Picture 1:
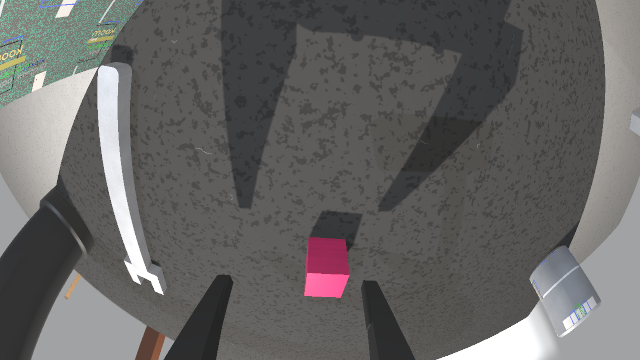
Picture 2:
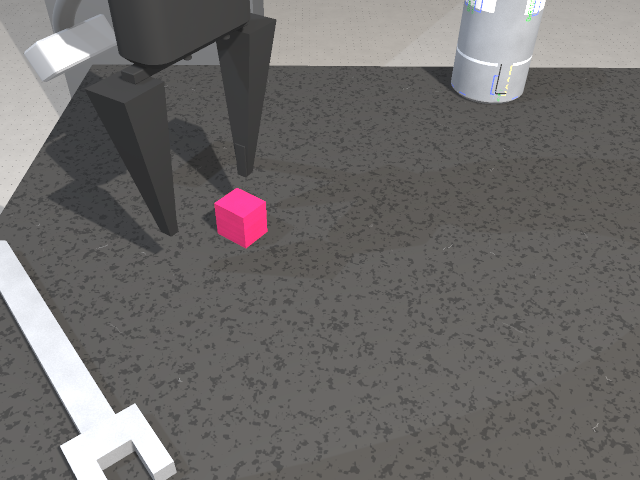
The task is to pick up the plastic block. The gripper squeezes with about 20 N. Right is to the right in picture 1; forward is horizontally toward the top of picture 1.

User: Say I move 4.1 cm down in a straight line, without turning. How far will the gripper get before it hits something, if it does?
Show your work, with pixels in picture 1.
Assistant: Path of the gripper's tip: (295, 283) to (299, 231)
Height above the table: 3.5 cm to -0.7 cm
After 3.5 cm, a finger hits the table at (356, 235).
Answer: About 3.5 cm
